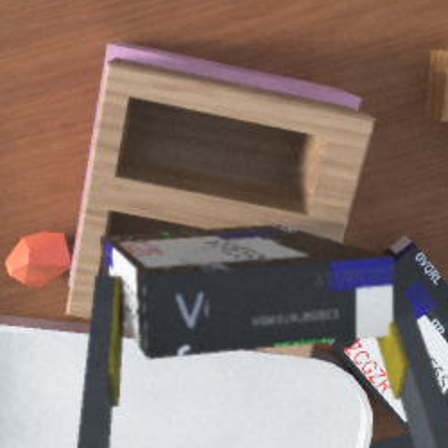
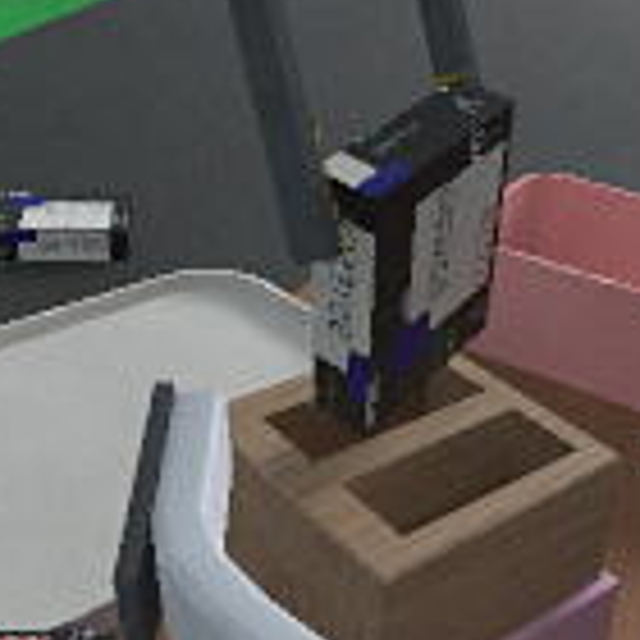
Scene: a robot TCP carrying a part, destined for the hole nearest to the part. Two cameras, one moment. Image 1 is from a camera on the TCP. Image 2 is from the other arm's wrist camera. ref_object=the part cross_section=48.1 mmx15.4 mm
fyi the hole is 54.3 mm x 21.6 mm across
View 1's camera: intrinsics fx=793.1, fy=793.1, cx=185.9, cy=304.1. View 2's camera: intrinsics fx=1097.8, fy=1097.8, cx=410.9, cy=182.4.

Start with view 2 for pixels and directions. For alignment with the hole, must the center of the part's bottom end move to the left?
yes
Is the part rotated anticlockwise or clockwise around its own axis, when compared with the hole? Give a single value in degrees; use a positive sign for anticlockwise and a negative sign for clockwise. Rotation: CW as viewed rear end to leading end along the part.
13
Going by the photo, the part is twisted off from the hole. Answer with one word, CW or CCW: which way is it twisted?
CCW
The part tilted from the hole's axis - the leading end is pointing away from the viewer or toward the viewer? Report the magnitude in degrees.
14 deg away
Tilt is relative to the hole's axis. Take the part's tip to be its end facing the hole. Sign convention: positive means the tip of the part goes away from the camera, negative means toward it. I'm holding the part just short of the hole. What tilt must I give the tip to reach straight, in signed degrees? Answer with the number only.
-14
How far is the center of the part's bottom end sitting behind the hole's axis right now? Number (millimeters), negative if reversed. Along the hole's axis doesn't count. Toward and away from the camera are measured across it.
-2
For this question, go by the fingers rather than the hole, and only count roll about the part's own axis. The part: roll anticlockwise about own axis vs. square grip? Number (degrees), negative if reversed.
1
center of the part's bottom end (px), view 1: (192, 258)
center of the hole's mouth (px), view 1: (197, 265)
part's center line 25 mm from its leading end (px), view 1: (216, 273)
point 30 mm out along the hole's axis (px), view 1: (200, 299)
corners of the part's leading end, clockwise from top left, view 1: (100, 235), (278, 224), (279, 280), (103, 294)
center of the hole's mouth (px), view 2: (378, 403)
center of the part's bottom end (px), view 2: (403, 363)
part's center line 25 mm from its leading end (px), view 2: (409, 284)
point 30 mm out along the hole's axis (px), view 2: (386, 294)
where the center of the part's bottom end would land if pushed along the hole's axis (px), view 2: (399, 409)
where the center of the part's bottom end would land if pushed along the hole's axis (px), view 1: (191, 246)
